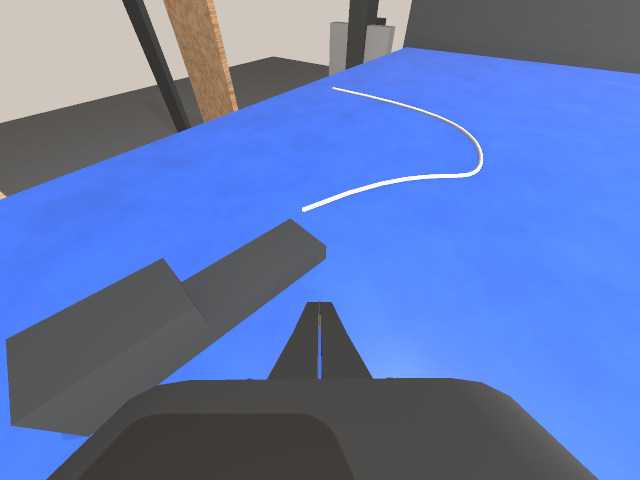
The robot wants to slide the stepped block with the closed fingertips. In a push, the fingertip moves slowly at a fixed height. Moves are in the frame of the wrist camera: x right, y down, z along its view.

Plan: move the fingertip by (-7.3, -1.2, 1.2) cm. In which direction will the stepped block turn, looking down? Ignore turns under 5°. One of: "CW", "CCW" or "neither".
CCW

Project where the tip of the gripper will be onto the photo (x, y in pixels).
(216, 286)

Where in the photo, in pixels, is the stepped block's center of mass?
(182, 310)
